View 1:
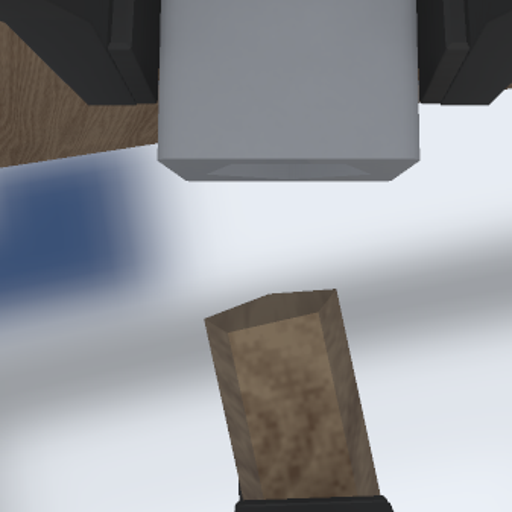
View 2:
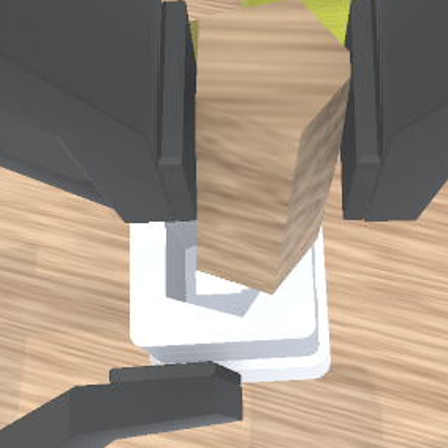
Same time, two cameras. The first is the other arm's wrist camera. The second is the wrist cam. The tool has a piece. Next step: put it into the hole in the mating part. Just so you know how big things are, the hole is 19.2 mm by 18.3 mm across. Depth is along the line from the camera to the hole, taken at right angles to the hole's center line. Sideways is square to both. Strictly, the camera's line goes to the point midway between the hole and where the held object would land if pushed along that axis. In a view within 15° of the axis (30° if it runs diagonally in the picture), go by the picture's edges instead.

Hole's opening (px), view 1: x=288, y=171
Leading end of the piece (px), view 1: x=271, y=308
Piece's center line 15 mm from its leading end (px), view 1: x=297, y=432
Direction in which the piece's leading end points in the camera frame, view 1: [-0.21, -0.98, -0.02]
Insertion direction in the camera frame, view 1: [0.00, -0.99, 0.15]
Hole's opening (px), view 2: x=219, y=254
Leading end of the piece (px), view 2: x=251, y=237
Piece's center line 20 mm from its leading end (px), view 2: x=261, y=151
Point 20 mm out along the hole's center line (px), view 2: x=198, y=215
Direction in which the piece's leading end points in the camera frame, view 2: [-0.05, 0.47, 0.88]
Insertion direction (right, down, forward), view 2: [0.11, 0.27, 0.96]
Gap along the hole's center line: 15.6 mm
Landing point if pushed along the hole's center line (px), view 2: x=262, y=265
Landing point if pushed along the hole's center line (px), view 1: x=271, y=176

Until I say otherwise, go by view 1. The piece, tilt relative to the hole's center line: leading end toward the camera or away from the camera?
Toward

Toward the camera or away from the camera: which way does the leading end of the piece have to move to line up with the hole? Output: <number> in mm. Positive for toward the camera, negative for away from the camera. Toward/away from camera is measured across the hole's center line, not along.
6.3

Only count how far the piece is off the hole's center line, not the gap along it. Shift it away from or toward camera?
Toward

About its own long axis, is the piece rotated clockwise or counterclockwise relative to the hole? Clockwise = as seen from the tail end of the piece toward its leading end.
Clockwise

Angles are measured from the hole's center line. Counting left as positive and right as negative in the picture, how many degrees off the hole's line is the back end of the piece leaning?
-12°

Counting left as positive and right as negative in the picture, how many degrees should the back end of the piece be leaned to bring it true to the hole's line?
12°
